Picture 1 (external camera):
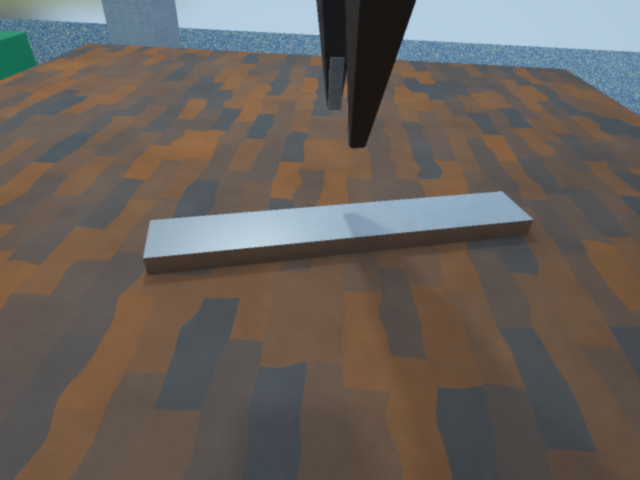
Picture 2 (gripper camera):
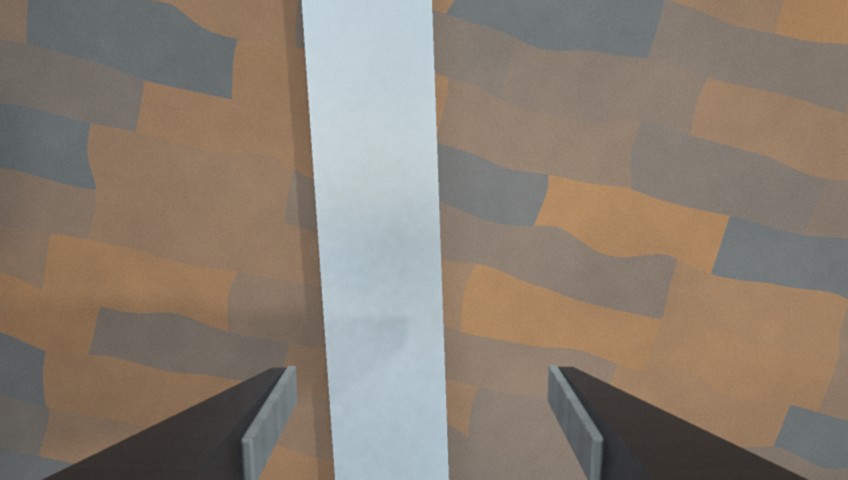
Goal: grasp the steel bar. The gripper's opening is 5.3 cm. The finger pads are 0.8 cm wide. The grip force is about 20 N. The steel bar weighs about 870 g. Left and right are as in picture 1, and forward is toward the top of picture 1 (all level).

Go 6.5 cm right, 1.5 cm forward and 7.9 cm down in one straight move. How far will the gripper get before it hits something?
About 7.5 cm
